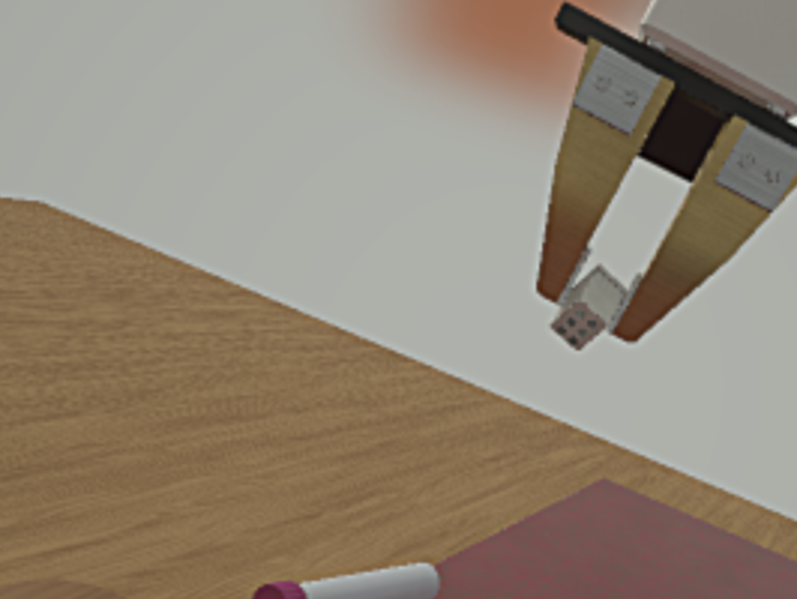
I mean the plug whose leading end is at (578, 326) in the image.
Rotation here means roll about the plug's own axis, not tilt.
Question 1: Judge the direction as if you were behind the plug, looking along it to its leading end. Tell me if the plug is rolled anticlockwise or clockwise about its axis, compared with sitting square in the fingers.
Anticlockwise
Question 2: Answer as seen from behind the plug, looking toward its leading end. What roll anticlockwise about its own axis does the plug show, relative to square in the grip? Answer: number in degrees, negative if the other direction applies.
+16
